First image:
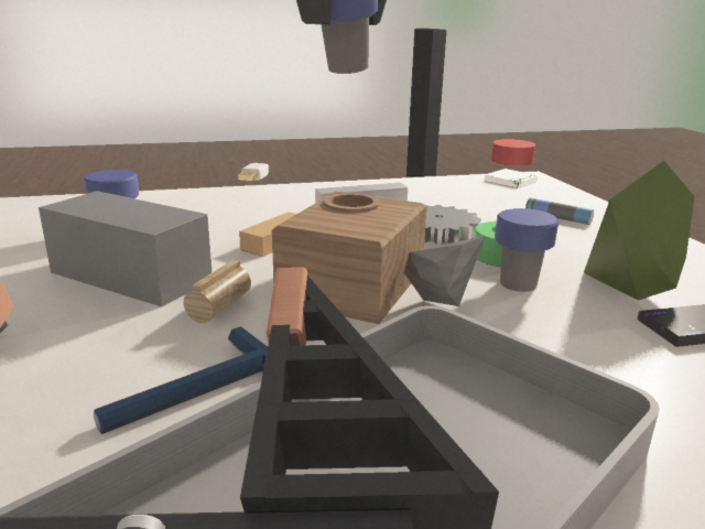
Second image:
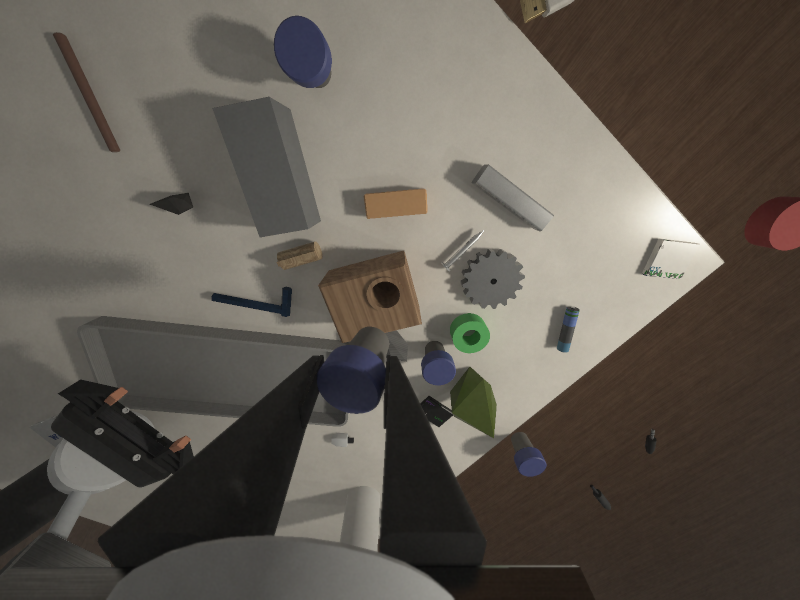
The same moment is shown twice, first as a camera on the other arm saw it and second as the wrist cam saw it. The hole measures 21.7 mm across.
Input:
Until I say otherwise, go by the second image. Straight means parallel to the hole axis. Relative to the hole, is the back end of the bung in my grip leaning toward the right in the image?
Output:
No
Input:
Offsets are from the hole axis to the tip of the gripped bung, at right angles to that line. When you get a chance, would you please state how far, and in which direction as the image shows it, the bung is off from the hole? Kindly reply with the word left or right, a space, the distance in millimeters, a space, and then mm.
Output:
left 4.1 mm
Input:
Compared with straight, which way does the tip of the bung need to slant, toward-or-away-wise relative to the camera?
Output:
Away from the camera
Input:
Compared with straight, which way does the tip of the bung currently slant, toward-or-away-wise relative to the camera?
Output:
Toward the camera
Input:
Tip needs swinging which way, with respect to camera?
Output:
Away from the camera.
